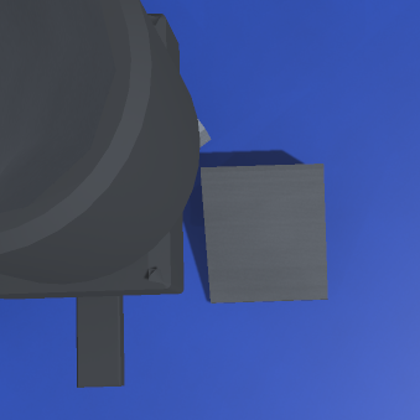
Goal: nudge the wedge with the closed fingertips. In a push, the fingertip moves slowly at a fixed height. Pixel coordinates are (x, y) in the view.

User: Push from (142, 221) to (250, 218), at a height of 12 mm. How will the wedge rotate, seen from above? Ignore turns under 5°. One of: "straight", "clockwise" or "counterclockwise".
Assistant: straight
